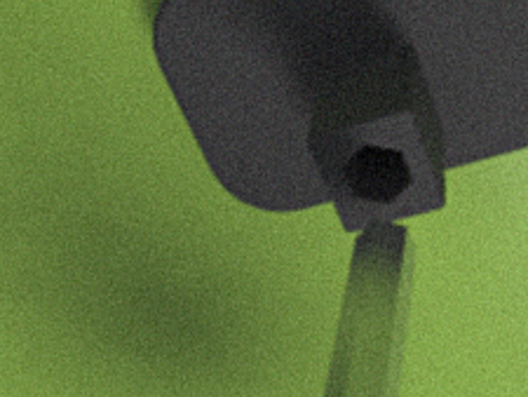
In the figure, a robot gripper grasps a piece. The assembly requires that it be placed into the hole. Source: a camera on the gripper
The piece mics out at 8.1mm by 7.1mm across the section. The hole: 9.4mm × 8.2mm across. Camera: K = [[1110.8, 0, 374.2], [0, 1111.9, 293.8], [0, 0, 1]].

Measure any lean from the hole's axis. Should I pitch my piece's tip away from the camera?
Yes.
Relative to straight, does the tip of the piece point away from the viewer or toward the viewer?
toward
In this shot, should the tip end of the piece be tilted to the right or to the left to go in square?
It should be tilted to the left.
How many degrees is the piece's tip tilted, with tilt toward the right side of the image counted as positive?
4°
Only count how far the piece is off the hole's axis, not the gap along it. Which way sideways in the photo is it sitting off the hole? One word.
right
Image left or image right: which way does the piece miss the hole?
Image right
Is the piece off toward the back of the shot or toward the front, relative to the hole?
Toward the back
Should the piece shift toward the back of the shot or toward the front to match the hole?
Toward the front
